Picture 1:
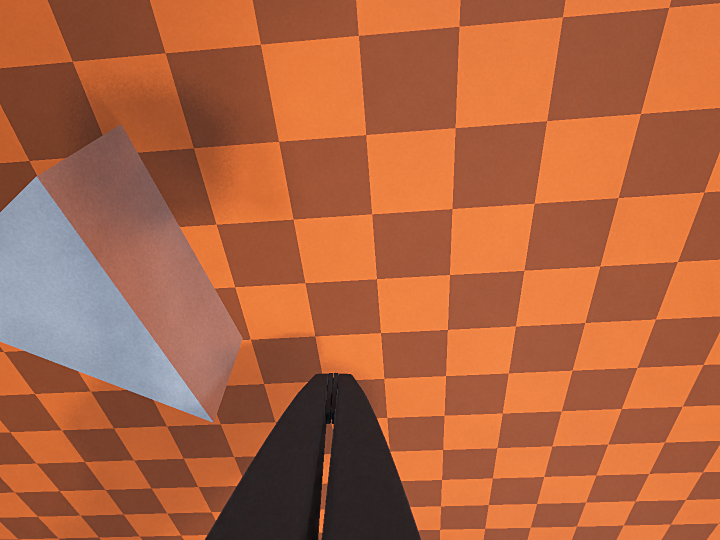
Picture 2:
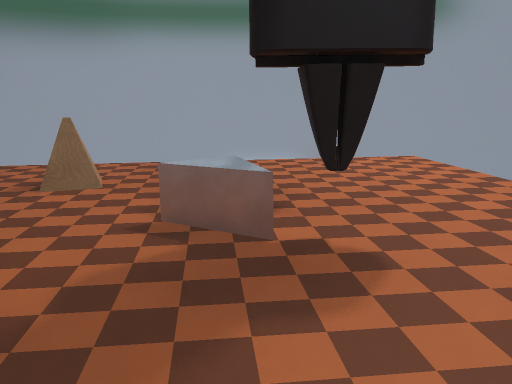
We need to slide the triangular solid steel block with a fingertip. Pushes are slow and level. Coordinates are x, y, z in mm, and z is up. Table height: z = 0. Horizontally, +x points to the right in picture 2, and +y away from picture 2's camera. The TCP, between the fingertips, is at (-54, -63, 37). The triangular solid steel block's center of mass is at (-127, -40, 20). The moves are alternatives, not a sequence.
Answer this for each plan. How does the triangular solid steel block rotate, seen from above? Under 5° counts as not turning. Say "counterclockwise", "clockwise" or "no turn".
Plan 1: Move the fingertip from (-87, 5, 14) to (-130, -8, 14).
counterclockwise
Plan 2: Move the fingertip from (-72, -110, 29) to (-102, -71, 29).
no turn
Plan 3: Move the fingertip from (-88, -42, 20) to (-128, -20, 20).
counterclockwise
